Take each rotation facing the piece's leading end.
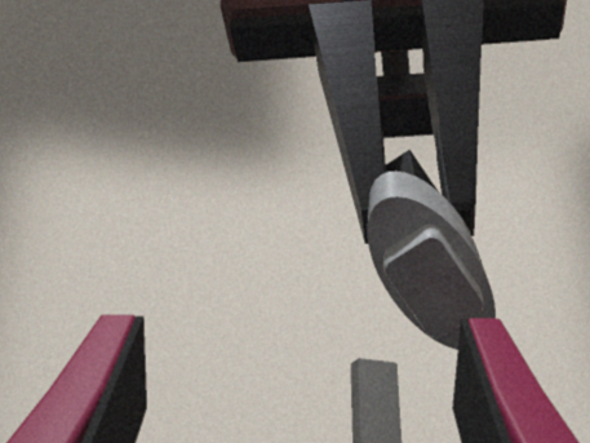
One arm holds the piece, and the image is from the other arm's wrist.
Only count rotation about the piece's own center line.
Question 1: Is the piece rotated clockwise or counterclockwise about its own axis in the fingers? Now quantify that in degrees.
Counterclockwise, 29.8 degrees

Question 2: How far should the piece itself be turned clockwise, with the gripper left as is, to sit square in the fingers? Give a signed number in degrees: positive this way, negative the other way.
29.8
